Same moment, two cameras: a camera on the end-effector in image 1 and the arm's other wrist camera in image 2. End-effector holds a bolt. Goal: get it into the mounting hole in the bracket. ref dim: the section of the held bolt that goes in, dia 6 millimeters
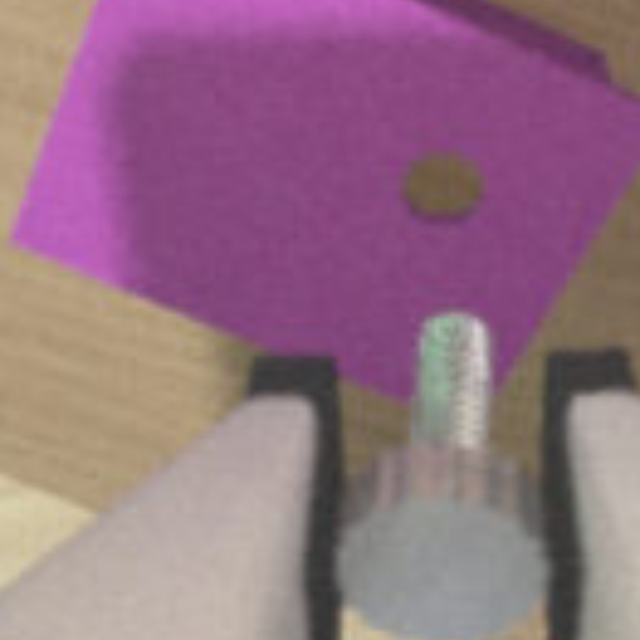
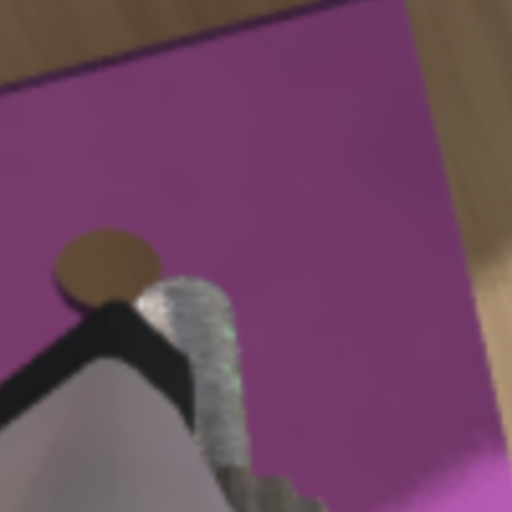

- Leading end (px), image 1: x=455, y=339
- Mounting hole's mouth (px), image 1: x=443, y=189
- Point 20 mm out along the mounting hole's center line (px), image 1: x=443, y=316
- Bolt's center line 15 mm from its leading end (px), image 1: x=448, y=455
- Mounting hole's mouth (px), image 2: x=108, y=276
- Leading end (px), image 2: x=183, y=315
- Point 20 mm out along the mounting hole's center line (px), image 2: x=103, y=461
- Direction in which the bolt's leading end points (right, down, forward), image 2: [-0.01, -0.45, 0.89]
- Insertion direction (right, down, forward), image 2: [0.01, -0.42, 0.91]
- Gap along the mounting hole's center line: 13.1 mm
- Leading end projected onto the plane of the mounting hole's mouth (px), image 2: x=178, y=204
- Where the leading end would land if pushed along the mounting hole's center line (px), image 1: x=454, y=257
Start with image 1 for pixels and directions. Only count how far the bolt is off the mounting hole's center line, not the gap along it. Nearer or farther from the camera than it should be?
farther
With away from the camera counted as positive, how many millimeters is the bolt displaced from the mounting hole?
7.1 mm
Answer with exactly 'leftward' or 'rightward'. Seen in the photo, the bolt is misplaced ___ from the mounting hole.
rightward
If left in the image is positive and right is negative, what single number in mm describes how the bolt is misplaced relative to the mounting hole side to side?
-0.9 mm
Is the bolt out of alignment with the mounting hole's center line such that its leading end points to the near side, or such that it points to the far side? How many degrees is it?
1° to the far side
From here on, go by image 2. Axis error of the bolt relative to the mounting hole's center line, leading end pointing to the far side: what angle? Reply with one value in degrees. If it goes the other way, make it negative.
-2
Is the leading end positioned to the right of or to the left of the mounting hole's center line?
Right
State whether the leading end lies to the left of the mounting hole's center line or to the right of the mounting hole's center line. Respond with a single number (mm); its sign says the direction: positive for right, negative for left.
4.6
